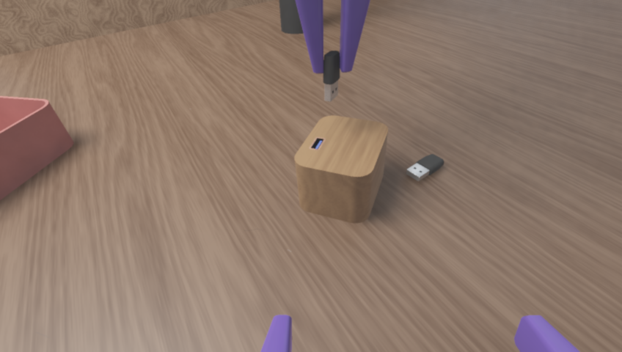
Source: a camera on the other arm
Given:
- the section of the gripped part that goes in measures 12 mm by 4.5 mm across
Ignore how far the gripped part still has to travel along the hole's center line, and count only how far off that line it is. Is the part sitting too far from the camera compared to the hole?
Yes
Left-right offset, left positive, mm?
-10 mm
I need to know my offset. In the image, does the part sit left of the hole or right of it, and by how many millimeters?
Right of it, 10 mm
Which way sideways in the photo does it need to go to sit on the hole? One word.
left
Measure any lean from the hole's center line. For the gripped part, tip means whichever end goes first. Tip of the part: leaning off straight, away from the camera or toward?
Toward
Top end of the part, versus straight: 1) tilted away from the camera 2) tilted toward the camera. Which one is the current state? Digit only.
1
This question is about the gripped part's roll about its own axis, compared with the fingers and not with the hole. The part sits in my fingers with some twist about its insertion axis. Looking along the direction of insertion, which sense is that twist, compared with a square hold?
Clockwise
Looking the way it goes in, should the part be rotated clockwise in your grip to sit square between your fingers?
No
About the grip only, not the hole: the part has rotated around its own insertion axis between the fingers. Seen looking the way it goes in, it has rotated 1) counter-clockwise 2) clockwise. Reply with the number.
2
